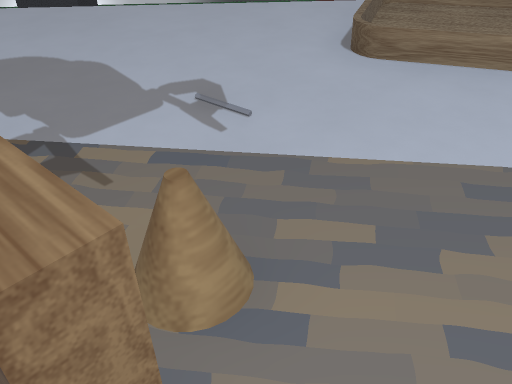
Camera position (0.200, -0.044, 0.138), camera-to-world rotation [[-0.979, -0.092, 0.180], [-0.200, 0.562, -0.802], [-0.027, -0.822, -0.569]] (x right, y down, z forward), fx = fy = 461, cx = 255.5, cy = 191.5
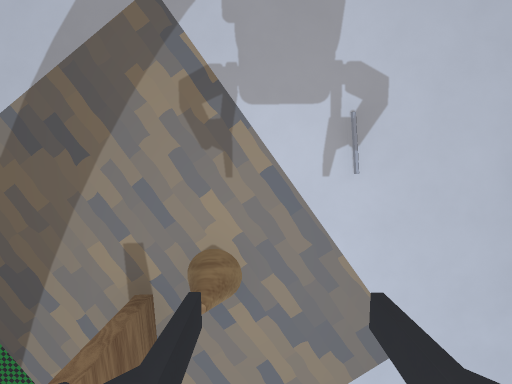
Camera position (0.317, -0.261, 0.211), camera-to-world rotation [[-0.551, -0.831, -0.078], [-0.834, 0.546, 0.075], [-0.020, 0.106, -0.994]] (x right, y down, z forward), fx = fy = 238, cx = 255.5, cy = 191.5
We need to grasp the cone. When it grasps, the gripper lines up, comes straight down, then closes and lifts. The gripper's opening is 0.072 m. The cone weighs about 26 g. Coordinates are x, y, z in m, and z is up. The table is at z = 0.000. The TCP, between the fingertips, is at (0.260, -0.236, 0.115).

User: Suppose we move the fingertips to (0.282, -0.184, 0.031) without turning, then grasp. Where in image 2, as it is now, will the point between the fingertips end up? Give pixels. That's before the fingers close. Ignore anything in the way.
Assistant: (202, 258)

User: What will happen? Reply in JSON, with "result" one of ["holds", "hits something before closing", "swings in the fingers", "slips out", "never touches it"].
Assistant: {"result": "never touches it"}

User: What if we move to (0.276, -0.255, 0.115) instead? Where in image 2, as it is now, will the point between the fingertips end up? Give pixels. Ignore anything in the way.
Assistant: (301, 255)

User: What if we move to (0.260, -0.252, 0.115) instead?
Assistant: (316, 291)

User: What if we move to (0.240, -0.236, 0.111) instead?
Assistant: (307, 338)

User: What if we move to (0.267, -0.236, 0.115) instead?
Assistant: (275, 295)

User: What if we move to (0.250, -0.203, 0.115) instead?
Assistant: (232, 365)

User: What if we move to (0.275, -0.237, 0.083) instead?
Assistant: (264, 252)

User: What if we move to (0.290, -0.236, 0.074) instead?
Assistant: (249, 227)

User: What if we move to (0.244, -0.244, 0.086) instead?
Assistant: (306, 294)
